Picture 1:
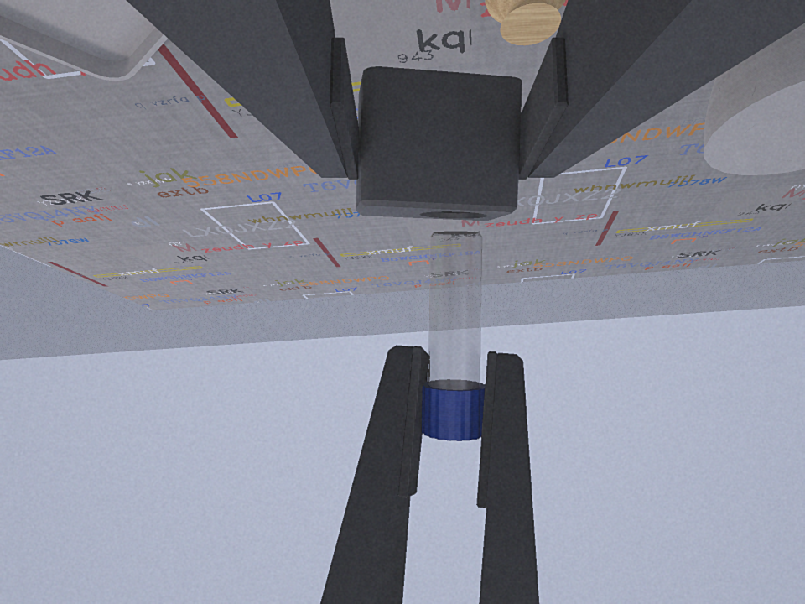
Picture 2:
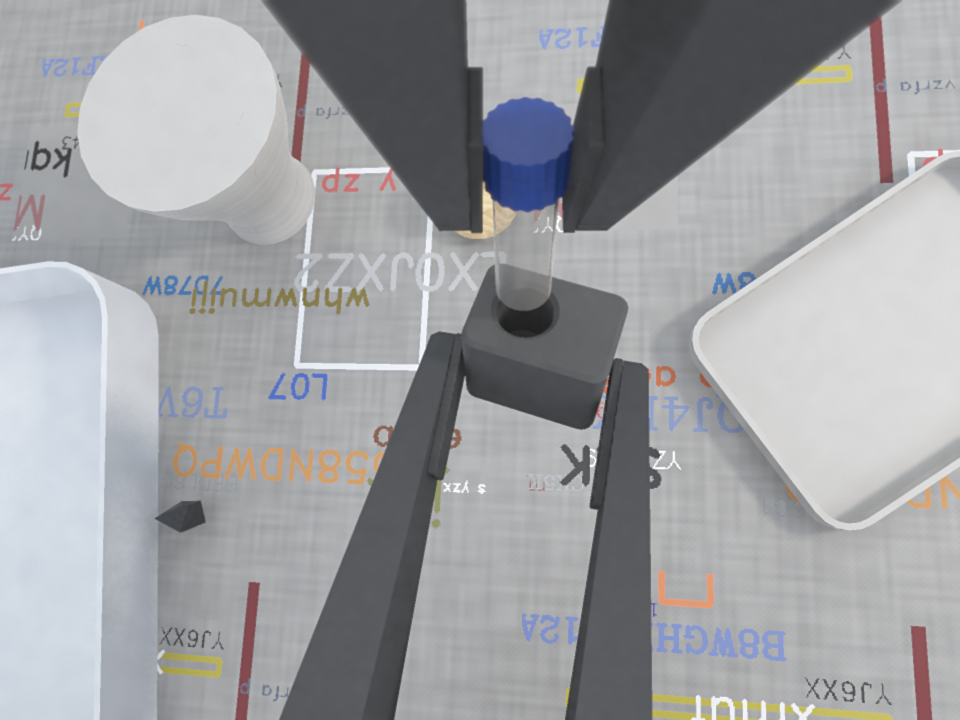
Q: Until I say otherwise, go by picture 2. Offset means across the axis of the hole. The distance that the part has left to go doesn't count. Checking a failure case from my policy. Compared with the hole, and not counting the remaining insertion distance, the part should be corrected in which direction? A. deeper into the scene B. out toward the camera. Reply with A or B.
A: B
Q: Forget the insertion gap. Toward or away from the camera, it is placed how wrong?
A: Too far away from the camera
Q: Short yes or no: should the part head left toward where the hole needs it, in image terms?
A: No
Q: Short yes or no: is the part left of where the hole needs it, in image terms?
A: Yes
